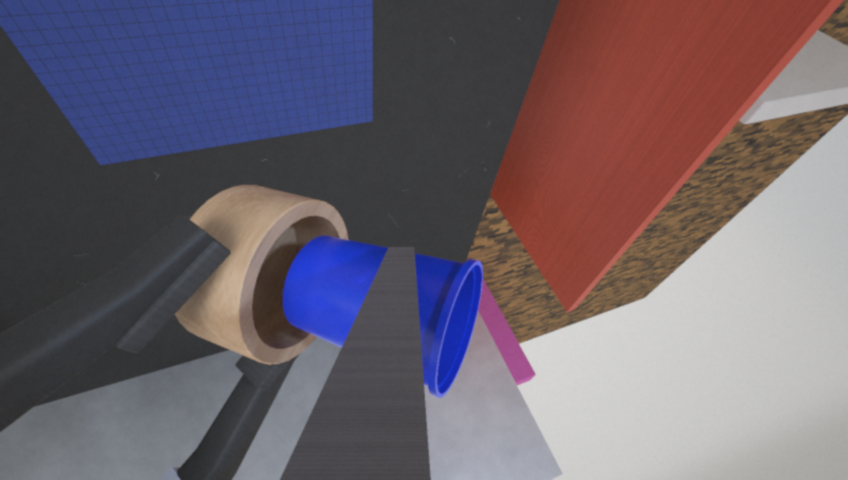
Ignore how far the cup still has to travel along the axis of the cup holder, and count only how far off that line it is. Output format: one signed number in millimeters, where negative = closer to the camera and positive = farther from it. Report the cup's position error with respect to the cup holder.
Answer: 6

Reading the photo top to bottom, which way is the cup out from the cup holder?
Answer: Toward the top

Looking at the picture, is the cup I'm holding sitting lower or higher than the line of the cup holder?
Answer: higher
